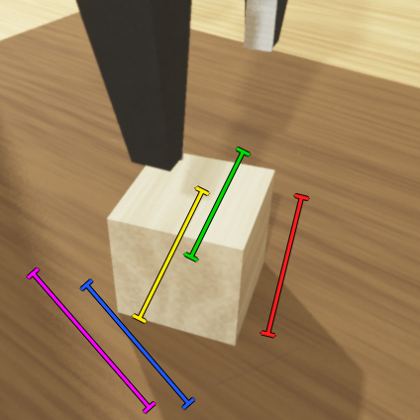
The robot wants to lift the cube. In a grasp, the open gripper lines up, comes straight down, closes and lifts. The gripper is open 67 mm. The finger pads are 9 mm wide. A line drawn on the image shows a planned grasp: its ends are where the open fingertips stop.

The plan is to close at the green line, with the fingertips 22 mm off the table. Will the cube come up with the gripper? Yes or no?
No
